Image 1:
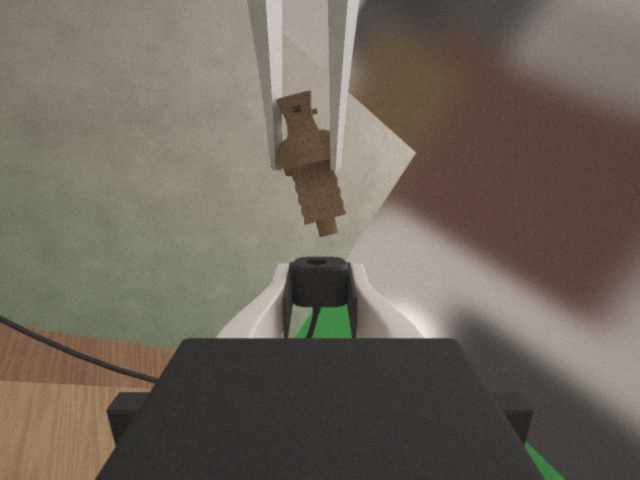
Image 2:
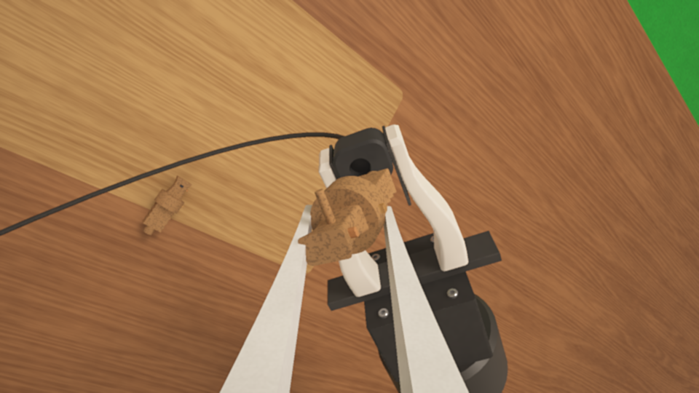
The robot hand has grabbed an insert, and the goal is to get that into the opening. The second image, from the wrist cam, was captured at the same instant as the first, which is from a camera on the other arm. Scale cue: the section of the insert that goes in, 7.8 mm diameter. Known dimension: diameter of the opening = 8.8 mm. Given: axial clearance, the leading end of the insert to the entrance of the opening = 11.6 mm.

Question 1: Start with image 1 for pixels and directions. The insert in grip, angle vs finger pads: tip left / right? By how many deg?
17 deg right
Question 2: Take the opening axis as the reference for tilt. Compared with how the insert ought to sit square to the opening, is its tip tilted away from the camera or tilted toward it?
Toward it
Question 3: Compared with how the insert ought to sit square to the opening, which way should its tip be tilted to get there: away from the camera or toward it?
Away from the camera
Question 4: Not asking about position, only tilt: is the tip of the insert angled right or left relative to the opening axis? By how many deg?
15 deg right
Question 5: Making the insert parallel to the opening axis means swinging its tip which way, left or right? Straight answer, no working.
Left
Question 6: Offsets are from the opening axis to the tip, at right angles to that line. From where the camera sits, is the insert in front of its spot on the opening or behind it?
in front
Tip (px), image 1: (329, 235)
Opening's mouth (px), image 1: (316, 261)
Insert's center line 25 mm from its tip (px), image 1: (313, 173)
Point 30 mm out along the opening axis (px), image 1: (316, 187)
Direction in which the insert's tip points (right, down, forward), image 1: [0.25, 0.97, 0.03]
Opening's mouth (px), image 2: (360, 168)
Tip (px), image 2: (375, 180)
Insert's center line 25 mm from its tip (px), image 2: (356, 205)
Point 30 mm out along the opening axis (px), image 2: (361, 202)
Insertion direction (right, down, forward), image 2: [0.00, -0.46, 0.89]
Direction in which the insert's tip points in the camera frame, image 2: [0.30, -0.38, 0.88]
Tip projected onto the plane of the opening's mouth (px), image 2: (373, 168)
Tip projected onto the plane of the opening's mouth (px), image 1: (329, 263)
